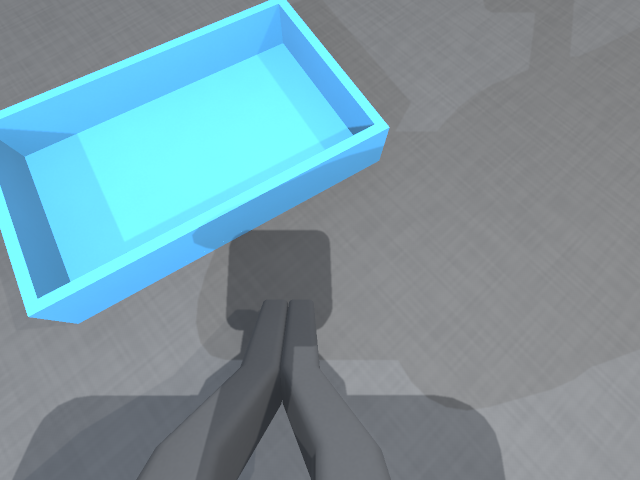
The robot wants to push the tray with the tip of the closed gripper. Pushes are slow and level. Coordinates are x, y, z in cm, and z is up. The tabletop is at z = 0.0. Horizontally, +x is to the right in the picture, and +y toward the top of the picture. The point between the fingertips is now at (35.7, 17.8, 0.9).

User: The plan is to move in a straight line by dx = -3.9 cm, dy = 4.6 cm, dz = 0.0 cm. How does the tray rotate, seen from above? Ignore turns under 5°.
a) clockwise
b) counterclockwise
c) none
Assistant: a

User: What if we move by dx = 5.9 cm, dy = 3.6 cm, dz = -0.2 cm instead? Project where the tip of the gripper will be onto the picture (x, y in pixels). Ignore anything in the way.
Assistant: (445, 225)

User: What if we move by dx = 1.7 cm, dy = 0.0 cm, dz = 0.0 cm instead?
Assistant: (338, 319)
